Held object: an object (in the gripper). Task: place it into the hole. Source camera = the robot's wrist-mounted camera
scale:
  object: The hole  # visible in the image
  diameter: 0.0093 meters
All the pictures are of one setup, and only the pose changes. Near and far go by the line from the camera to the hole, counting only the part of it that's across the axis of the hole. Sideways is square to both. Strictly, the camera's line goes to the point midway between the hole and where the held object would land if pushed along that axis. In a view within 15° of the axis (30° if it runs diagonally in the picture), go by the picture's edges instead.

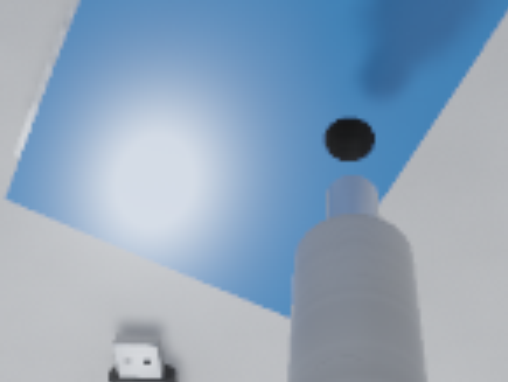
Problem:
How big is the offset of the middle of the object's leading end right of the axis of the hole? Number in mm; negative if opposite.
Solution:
0
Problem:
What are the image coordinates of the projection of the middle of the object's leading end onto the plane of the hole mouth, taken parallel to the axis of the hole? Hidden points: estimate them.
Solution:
(349, 139)
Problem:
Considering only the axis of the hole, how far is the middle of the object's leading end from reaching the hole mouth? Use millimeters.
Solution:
18 mm

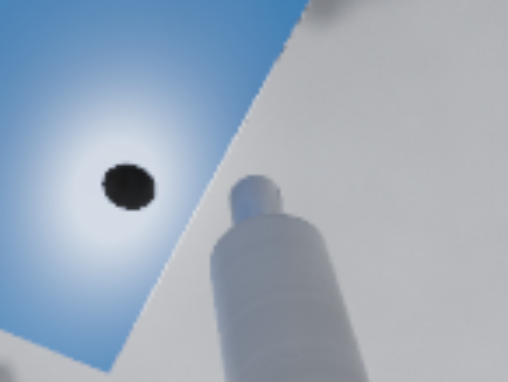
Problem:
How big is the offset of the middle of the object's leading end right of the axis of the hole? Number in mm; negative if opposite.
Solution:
20
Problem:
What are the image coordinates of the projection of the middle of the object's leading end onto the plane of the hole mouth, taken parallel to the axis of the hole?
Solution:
(254, 190)
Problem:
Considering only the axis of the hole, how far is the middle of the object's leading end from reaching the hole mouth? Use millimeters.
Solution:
1 mm

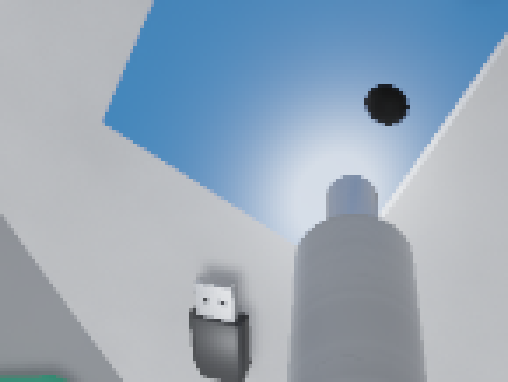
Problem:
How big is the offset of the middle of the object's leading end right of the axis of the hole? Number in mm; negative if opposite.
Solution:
2
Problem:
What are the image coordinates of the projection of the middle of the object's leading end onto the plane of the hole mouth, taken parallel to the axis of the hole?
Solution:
(402, 98)
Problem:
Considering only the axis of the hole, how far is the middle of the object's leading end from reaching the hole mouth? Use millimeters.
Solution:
41 mm

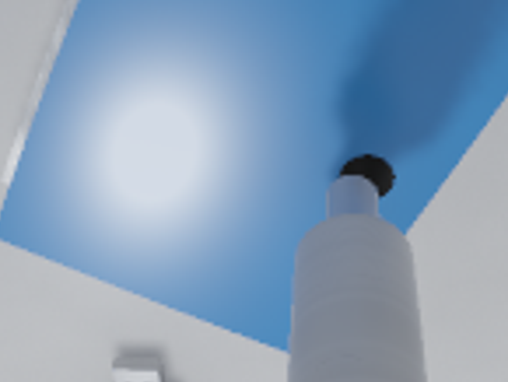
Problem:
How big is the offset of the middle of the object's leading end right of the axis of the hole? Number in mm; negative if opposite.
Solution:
-3
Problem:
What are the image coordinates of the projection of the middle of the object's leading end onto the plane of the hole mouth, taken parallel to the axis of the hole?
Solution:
(351, 186)
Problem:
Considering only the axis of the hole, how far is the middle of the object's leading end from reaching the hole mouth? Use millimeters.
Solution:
2 mm

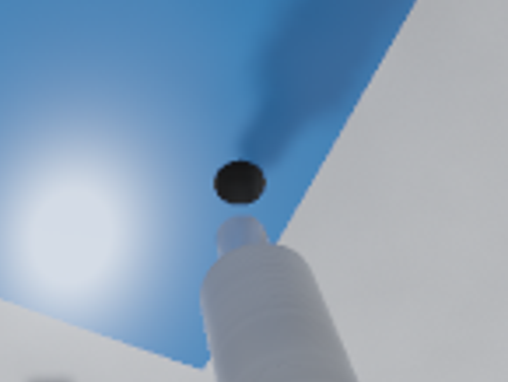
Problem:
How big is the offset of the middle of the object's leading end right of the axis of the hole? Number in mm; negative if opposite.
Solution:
0
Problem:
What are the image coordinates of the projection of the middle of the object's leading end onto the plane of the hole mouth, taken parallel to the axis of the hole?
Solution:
(238, 195)
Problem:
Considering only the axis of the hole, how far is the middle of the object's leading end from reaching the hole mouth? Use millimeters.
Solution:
13 mm

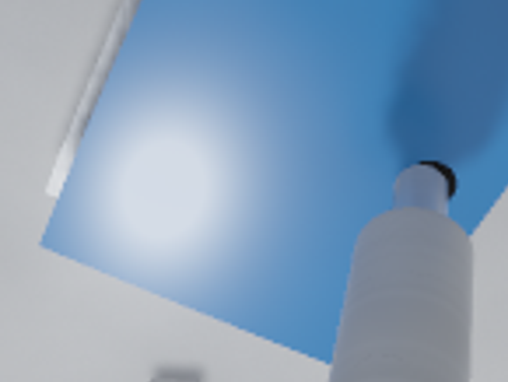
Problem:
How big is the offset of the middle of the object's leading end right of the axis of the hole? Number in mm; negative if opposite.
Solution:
-1
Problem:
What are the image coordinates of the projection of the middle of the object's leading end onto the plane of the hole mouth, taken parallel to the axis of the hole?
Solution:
(420, 182)
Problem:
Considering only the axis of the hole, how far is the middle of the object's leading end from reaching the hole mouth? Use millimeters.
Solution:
1 mm

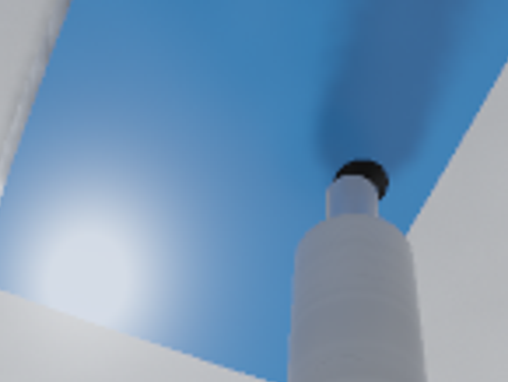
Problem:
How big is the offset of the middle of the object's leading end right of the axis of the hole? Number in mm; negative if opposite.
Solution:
-2
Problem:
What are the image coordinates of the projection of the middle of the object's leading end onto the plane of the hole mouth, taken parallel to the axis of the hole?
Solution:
(351, 192)
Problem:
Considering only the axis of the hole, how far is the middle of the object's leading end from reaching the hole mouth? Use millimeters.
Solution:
1 mm
